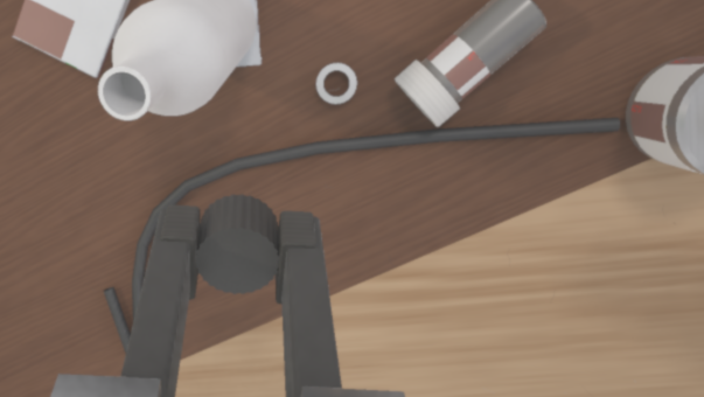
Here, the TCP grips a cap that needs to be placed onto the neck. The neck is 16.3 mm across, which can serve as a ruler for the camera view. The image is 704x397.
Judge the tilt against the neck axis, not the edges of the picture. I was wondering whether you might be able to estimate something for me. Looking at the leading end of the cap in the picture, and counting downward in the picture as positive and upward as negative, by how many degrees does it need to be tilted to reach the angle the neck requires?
+9°
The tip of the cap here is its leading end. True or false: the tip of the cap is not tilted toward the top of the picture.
False
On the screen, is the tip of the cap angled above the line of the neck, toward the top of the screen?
Yes
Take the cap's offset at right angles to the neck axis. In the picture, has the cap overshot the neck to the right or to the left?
It has overshot to the right.
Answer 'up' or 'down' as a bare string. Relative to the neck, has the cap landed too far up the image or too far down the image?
down
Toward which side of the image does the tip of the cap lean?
Left
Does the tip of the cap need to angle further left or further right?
Further right
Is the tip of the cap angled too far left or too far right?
Too far left
